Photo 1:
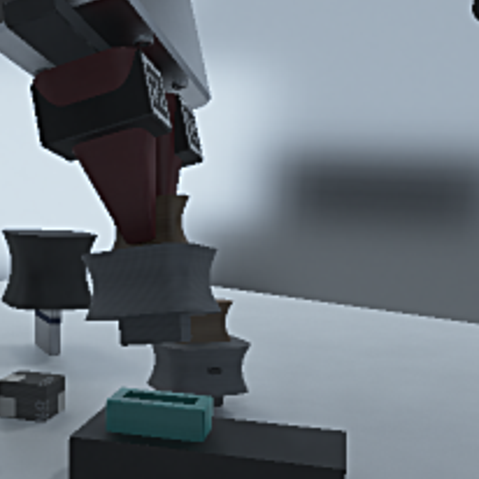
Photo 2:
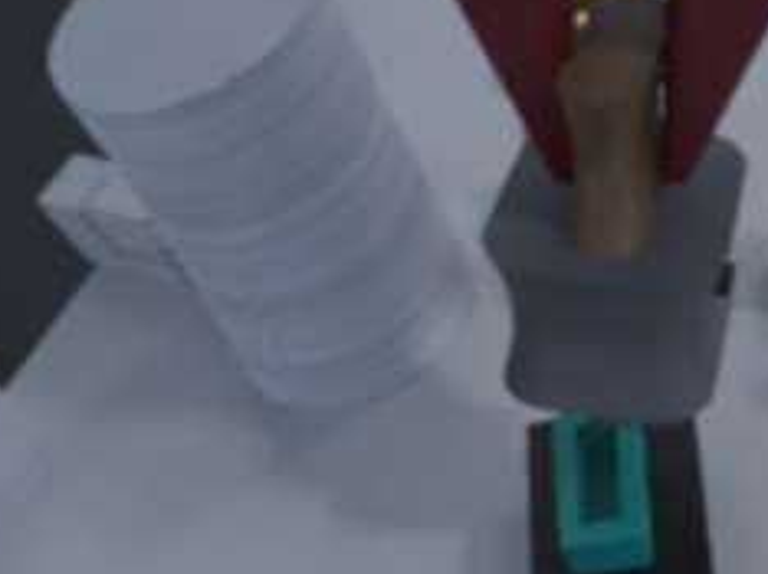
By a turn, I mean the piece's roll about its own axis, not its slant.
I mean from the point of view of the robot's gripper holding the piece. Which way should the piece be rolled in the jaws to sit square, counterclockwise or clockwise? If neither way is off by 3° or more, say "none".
counterclockwise
